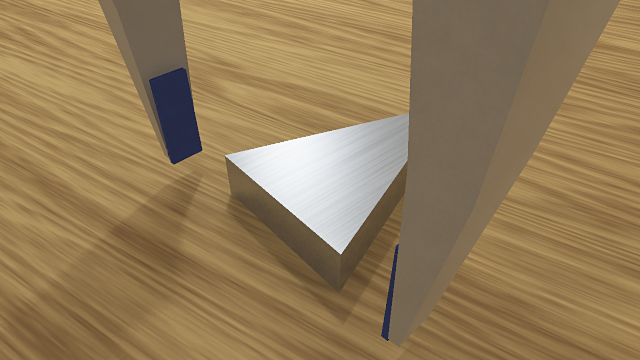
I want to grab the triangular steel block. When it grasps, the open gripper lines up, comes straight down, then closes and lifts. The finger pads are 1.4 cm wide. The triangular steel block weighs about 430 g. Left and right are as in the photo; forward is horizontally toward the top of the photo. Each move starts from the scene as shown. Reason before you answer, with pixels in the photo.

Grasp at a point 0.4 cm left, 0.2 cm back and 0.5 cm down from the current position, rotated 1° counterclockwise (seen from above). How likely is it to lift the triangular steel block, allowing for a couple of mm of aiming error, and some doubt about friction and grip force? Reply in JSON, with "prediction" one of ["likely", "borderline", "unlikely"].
Open fingertips: (178, 172) and (381, 337)
Their height above the table: 0.4 cm
Way in: clear.
The fingers overlap it by 1.5 cm from their tips.
They meet a corner or a slope.
That's too steep for friction to hold.
Answer: {"prediction": "unlikely"}

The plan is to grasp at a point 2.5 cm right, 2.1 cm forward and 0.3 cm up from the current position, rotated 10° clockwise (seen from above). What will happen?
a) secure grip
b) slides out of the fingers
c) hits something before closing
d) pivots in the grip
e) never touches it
Open fingertips: (274, 115) and (450, 270)
Their height above the table: 1.3 cm
Way in: clear.
The fingers overlap it by 0.6 cm from their tips.
Width at the pads: 4.7 cm
Once gripped, the pads press on it about 20° from head-on.
Weight: about 430 g
Center of mass: (342, 181), 0.1 cm horizontally from the middle of where it's gripped
The pads can hold that.
Answer: a

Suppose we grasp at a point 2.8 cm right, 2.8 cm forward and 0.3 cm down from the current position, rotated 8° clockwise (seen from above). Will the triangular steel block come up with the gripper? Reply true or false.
Open fingertips: (279, 120) and (455, 263)
Their height above the table: 0.6 cm
Way in: clear.
The fingers overlap it by 1.3 cm from their tips.
Width at the pads: 4.1 cm
Once gripped, the pads press on it about 20° from head-on.
Weight: about 430 g
Center of mass: (342, 181), 0.6 cm horizontally from the middle of where it's gripped
The pads can hold that.
Answer: true

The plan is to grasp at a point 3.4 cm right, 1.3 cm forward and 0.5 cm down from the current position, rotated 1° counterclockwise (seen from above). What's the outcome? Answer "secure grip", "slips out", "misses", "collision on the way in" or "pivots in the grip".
Open fingertips: (275, 149) and (501, 292)
Their height above the table: 0.4 cm
Way in: clear.
The fingers overlap it by 1.4 cm from their tips.
Width at the pads: 4.6 cm
Once gripped, the pads press on it about 20° from head-on.
Weight: about 430 g
Center of mass: (342, 181), 0.1 cm horizontally from the middle of where it's gripped
The pads can hold that.
Answer: secure grip
